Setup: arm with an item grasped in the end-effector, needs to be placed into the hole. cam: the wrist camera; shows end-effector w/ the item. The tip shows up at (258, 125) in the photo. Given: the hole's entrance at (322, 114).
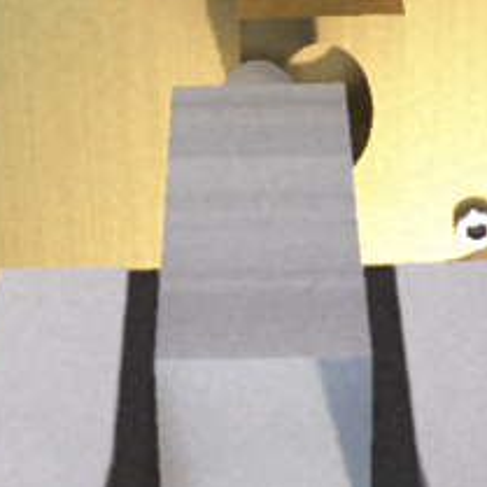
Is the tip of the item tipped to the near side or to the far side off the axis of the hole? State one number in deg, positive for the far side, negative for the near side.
1
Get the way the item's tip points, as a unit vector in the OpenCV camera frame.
[0.00, -0.42, 0.91]
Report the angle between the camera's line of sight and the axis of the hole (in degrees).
32 degrees
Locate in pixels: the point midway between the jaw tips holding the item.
(263, 366)
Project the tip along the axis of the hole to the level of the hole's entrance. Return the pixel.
(258, 120)
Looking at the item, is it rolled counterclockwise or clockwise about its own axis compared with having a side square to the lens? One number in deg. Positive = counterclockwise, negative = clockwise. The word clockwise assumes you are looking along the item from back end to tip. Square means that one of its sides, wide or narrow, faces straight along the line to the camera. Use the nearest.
0
